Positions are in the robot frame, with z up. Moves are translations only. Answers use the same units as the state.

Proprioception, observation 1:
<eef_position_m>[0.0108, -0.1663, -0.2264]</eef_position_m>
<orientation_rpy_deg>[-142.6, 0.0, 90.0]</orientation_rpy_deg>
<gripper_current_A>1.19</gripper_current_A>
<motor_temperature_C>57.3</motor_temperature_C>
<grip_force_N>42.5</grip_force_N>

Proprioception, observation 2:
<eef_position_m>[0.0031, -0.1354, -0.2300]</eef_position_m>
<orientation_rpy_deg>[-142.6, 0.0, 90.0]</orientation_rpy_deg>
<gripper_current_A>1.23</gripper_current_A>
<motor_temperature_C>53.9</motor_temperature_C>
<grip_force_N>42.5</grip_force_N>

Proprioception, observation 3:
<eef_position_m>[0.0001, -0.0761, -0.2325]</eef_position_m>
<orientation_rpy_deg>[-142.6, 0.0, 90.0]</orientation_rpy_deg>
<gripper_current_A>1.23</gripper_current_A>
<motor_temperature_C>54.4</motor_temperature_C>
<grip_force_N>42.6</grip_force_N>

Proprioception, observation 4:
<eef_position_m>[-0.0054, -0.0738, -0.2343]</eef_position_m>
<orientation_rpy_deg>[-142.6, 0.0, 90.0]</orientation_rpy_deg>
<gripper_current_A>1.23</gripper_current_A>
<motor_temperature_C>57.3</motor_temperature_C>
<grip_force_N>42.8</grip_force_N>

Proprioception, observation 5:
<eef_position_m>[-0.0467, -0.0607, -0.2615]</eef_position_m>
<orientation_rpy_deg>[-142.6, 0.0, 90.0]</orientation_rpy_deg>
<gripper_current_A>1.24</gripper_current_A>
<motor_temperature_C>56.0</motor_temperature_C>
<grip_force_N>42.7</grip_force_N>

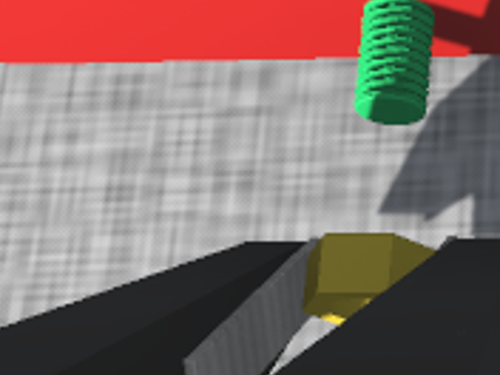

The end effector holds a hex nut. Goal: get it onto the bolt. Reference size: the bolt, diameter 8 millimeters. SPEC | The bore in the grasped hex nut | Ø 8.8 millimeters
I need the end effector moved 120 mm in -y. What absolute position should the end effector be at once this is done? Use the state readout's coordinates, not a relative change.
[-0.0467, -0.1807, -0.2615]
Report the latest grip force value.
42.7 N
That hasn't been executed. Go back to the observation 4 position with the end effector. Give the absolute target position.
[-0.0054, -0.0738, -0.2343]
